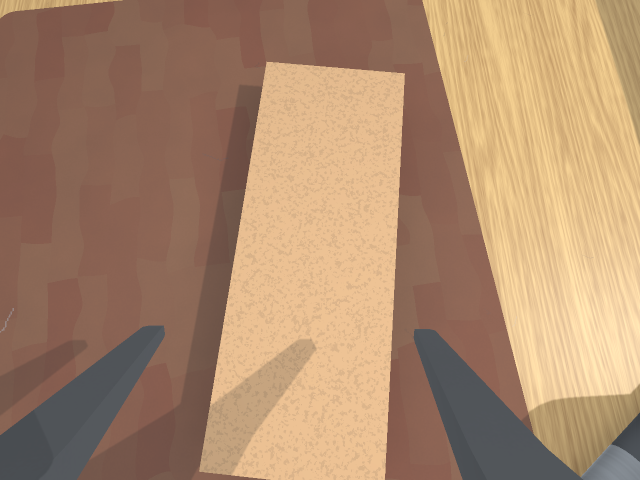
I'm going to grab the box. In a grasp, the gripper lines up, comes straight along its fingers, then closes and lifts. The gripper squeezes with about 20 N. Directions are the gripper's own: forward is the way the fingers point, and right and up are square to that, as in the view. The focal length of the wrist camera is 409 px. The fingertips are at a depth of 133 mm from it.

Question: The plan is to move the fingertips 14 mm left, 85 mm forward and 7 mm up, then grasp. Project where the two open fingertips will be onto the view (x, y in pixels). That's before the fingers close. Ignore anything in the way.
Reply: (197, 231) and (353, 233)

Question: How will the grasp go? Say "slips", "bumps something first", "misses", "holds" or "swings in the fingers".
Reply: bumps something first

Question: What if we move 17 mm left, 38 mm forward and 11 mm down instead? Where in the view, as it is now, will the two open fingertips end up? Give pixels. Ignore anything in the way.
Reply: (160, 305) and (352, 307)

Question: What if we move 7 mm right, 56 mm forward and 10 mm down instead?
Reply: (225, 285) and (401, 288)

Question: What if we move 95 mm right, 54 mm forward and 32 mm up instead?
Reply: (426, 200) and (617, 202)

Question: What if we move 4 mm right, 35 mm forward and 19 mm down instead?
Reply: (210, 326) and (402, 328)

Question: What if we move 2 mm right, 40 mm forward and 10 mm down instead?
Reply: (206, 302) and (397, 304)

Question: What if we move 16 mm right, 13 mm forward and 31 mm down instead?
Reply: (227, 384) and (442, 387)

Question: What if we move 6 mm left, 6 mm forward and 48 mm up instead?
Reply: (134, 180) and (402, 183)
